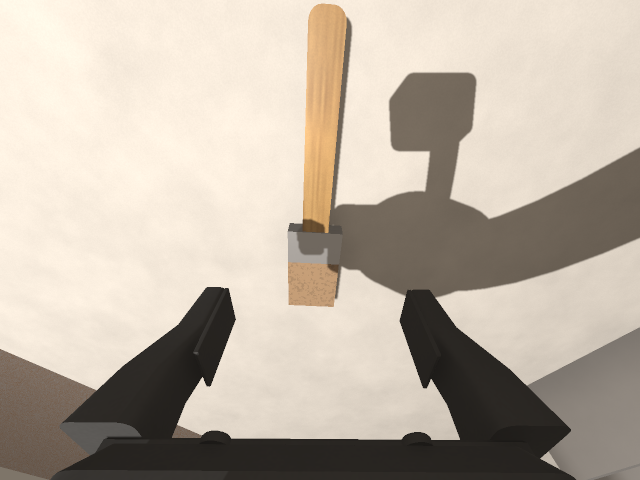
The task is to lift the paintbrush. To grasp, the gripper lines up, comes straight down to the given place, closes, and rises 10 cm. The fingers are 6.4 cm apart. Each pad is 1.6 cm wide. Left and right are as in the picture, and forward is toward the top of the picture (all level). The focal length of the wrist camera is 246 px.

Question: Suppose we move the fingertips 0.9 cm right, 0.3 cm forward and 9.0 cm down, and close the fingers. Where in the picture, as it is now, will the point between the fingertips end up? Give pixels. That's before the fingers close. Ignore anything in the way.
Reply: (332, 204)

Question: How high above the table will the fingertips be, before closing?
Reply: 0.5 cm

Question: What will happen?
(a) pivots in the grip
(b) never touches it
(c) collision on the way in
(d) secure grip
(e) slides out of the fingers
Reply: d

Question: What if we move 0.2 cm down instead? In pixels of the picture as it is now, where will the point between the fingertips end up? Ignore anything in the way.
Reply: (318, 301)

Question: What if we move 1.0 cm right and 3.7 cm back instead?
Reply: (341, 364)
